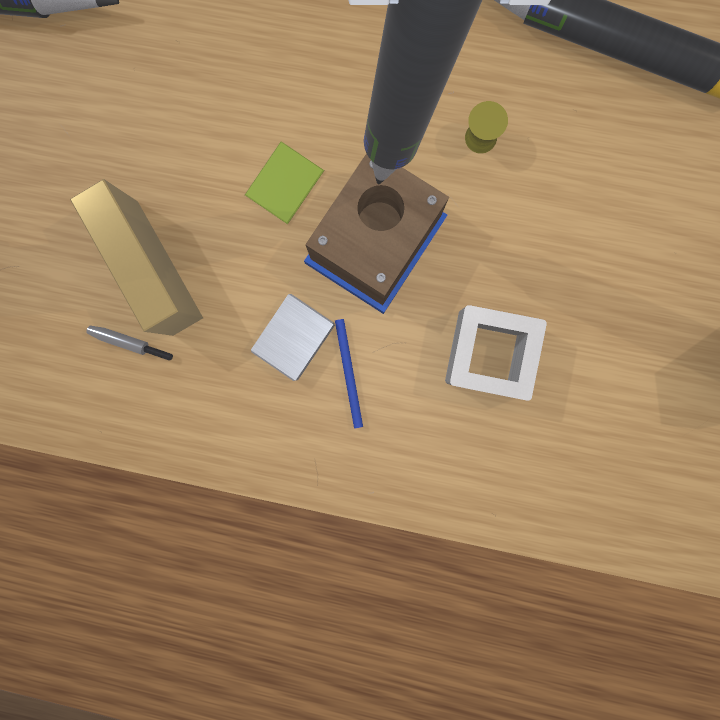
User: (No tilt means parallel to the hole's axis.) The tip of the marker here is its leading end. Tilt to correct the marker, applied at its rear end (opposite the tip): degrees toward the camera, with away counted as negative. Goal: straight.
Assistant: -3°

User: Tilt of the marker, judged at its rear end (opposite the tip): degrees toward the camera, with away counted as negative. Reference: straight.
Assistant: 3°

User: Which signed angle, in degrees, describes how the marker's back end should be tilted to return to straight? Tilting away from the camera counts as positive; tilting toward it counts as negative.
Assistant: +3°

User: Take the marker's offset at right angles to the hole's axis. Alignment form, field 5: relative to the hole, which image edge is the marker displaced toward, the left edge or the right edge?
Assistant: Left edge

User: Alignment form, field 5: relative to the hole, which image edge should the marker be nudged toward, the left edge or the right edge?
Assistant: Right edge

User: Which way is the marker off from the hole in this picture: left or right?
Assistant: left

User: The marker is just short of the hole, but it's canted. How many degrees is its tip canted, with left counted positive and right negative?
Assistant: +5°

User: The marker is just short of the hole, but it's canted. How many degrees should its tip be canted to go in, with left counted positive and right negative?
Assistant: -5°

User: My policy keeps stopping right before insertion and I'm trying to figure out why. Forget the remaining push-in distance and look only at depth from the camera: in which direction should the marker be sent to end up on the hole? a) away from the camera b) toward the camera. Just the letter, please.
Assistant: b

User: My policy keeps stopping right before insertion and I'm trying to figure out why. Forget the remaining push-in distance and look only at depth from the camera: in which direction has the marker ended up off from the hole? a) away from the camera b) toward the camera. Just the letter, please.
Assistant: a
